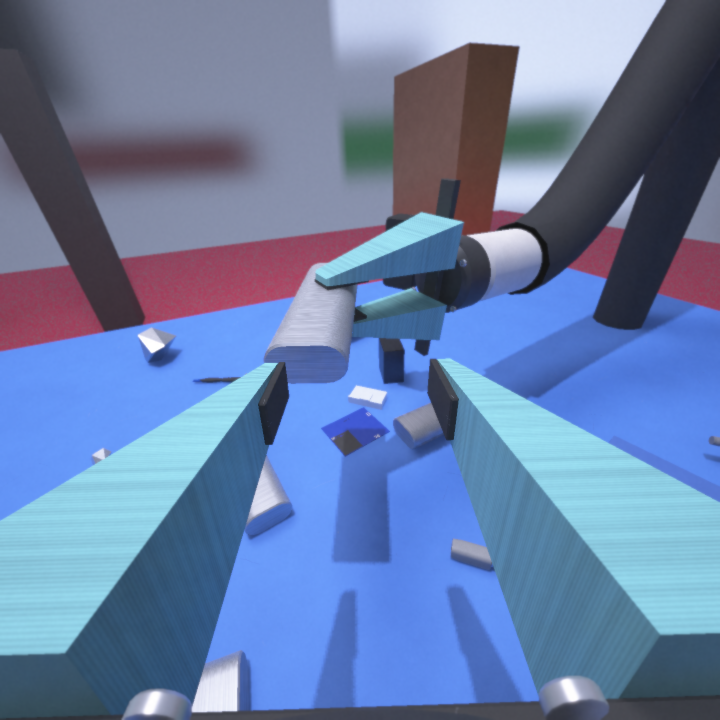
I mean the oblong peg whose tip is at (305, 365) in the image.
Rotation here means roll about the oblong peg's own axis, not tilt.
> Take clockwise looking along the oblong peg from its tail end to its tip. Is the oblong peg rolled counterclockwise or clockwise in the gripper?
Clockwise

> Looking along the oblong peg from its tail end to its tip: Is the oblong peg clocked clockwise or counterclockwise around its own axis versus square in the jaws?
Clockwise

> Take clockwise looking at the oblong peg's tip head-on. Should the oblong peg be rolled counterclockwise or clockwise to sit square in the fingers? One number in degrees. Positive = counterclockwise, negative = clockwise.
-5
